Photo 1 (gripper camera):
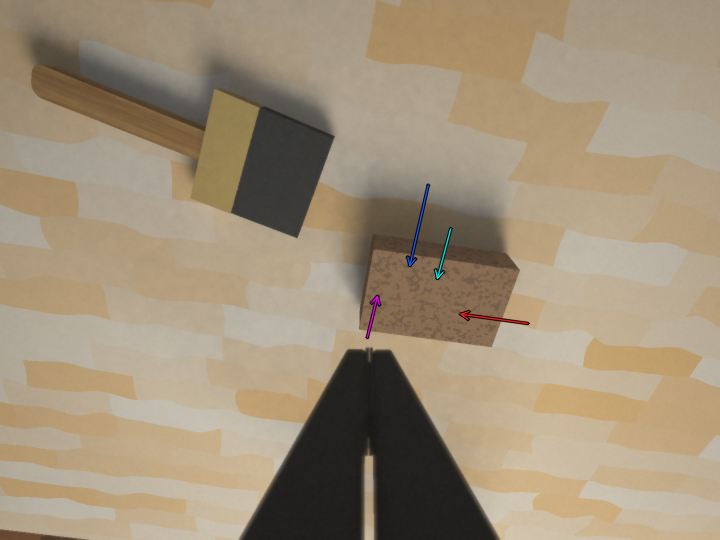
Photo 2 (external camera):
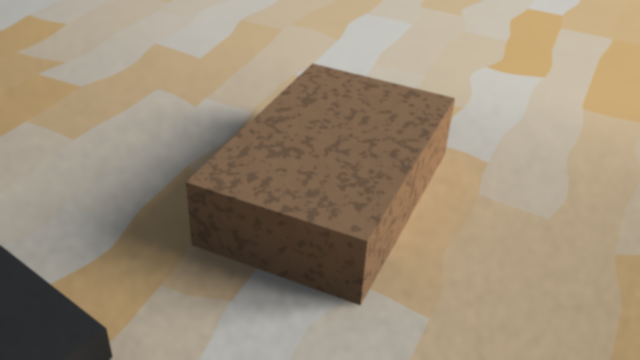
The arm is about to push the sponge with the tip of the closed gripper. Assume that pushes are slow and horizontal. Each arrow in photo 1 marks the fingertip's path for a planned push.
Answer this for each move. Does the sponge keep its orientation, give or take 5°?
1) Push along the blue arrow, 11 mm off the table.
No.
